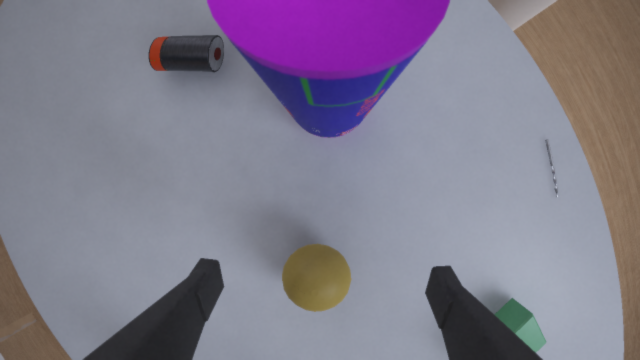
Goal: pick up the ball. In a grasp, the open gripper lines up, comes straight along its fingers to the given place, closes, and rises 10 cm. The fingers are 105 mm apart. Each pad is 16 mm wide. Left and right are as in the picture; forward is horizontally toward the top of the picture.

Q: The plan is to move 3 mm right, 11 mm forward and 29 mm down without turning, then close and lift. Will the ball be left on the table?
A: Yes.
